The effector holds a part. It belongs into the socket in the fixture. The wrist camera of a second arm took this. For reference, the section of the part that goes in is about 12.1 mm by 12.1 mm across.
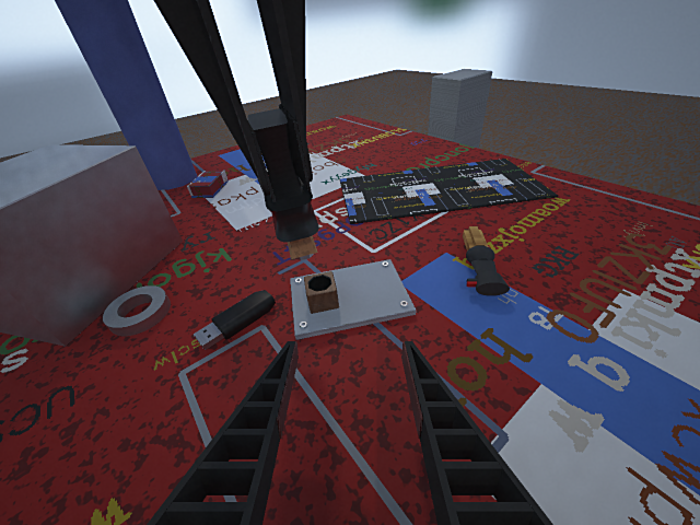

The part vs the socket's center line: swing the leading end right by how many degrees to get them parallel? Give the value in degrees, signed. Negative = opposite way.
-2
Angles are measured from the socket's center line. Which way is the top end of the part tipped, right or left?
It's tipped left.
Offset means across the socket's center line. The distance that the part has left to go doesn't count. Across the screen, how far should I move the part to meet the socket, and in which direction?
6 mm to the right
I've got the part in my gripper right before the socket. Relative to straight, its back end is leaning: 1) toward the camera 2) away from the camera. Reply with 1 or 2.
1
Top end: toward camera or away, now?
toward
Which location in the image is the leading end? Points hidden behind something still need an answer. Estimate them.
[303, 252]
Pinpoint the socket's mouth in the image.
[319, 282]
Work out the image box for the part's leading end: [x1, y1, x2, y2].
[292, 244, 314, 260]
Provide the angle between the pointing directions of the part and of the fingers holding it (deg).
0
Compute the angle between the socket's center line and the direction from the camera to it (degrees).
48
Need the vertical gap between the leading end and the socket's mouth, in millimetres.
24
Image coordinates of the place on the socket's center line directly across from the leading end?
[314, 250]
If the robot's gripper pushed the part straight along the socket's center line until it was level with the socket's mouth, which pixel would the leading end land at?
[310, 284]
